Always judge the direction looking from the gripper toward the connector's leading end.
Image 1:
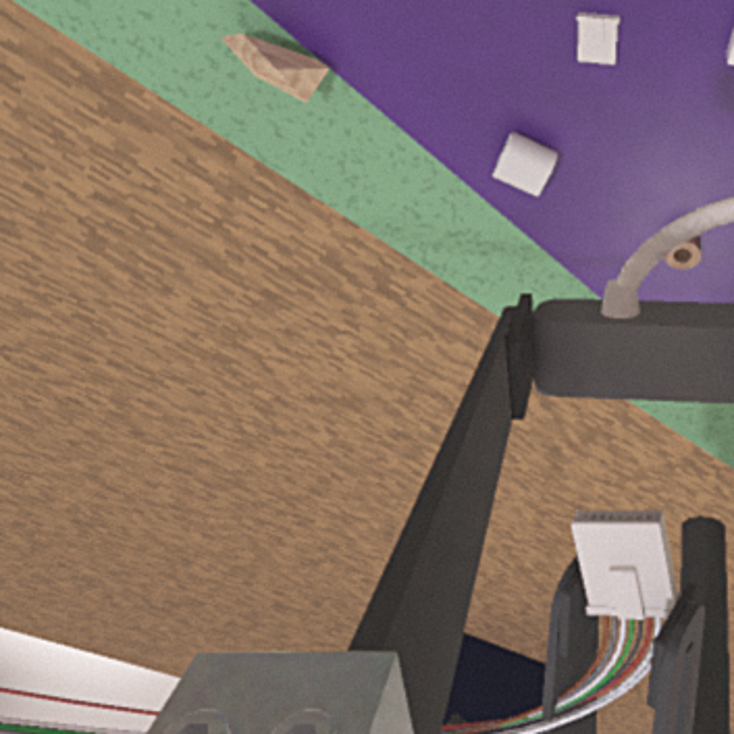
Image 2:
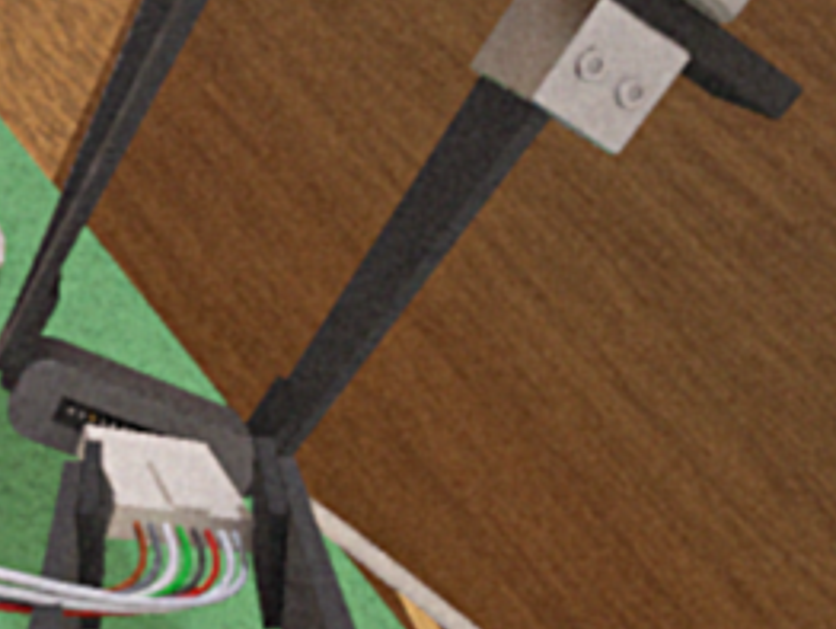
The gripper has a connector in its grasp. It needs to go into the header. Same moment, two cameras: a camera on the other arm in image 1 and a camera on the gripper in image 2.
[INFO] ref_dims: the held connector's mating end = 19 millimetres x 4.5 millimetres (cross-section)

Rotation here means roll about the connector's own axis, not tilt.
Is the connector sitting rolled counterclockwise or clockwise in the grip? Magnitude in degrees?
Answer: clockwise, 17 degrees
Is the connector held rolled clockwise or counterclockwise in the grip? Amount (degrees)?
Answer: clockwise, 17 degrees
